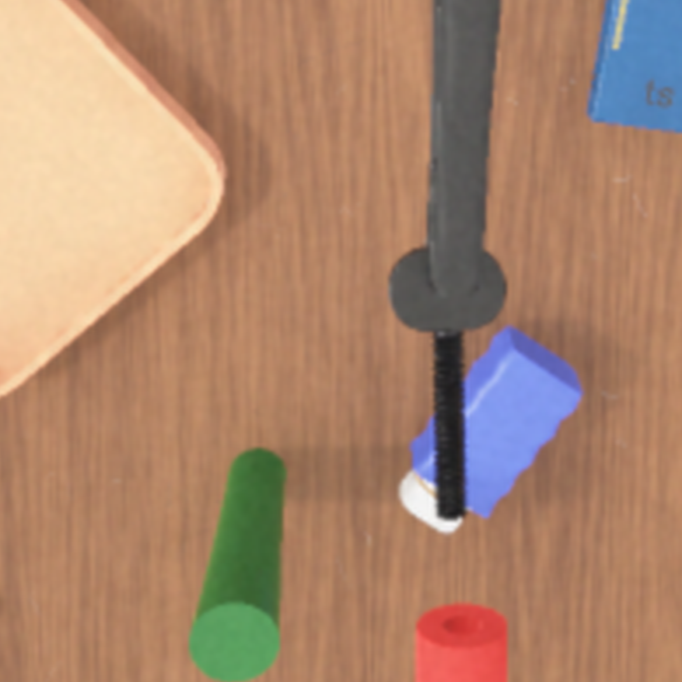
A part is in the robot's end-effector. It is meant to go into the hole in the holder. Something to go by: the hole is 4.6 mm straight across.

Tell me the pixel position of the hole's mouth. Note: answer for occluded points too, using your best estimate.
(462, 625)
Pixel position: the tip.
(451, 515)
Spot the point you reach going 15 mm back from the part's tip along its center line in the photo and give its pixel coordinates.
(448, 388)
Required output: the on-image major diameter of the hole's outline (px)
39
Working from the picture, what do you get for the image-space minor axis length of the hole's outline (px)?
19
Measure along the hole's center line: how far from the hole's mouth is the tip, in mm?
12 mm
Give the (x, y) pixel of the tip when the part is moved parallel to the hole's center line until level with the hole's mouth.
(450, 613)
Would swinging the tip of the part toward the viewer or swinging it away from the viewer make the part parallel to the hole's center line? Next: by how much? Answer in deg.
1° away
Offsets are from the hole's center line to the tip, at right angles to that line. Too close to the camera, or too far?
Too far.
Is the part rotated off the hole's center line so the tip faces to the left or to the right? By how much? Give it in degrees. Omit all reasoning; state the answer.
1° right
